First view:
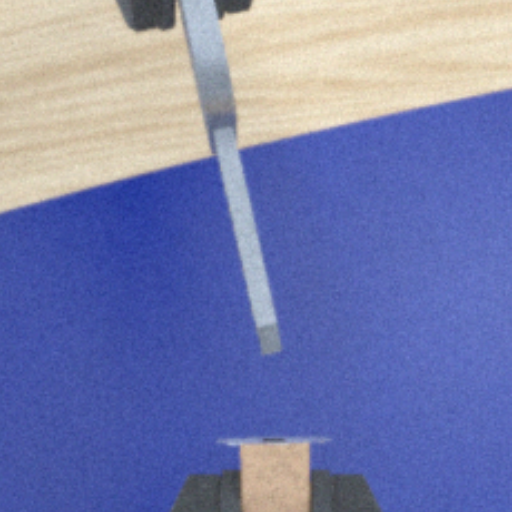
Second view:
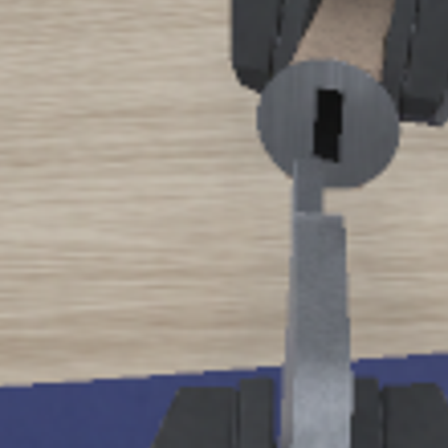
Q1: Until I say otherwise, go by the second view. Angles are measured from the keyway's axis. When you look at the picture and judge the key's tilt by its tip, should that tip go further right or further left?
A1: The tip should go further right.
